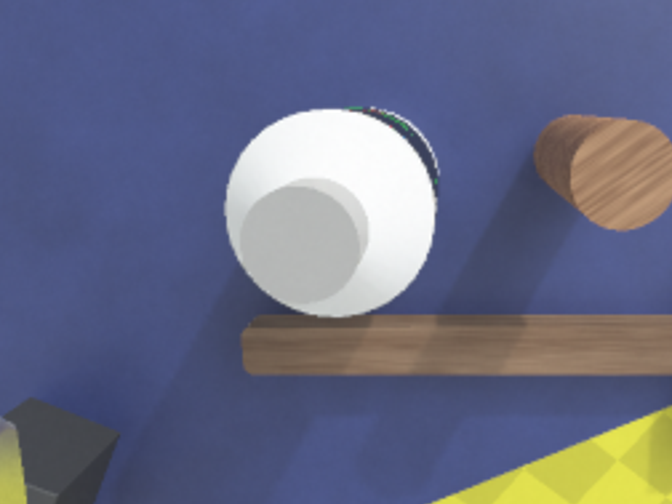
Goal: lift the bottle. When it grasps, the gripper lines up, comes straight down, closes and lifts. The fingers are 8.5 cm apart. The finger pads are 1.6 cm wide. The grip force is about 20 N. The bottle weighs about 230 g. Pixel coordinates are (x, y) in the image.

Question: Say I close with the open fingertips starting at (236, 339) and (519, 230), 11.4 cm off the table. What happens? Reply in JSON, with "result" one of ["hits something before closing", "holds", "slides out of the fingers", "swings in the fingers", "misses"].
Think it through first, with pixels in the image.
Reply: Way in: clear.
The fingers overlap it by 2.7 cm from their tips.
They meet a corner or a slope.
That's too steep for friction to hold.
Answer: {"result": "slides out of the fingers"}
